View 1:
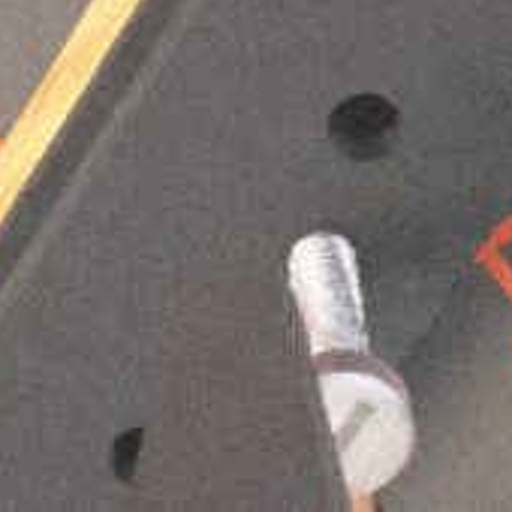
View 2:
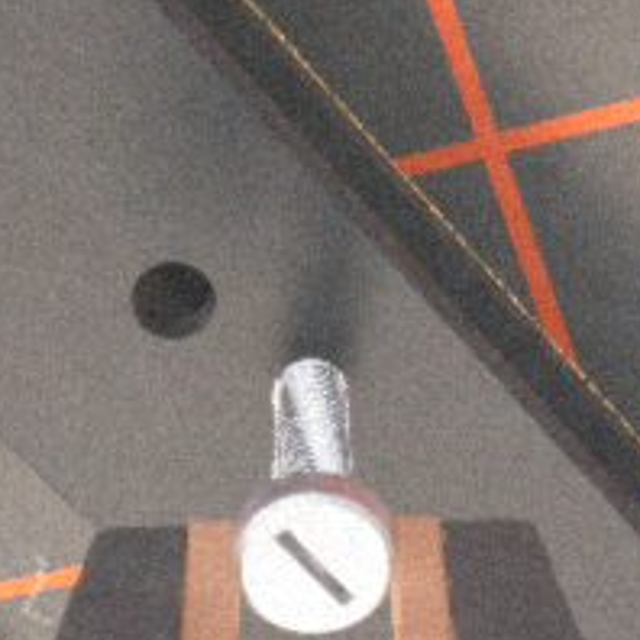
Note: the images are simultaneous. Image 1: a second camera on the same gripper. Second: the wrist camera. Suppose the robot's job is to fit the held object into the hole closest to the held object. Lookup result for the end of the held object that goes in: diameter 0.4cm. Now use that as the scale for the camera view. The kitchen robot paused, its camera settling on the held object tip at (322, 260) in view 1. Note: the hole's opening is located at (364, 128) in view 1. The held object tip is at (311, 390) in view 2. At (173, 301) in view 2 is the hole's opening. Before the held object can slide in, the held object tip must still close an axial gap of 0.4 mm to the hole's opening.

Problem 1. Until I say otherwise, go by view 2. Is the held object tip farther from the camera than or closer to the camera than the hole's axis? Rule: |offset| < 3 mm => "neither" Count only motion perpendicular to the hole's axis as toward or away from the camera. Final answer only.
Farther

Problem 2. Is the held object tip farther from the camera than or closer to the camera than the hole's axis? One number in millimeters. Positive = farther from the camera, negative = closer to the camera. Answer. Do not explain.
4.8

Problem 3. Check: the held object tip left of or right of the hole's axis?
Right

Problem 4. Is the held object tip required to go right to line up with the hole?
No
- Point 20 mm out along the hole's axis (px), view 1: (394, 309)
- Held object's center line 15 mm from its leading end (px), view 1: (338, 404)
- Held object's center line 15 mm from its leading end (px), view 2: (314, 532)
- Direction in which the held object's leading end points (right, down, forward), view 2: [0.00, -0.49, 0.87]
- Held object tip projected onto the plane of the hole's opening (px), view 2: (311, 387)
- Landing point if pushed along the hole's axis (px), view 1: (321, 256)
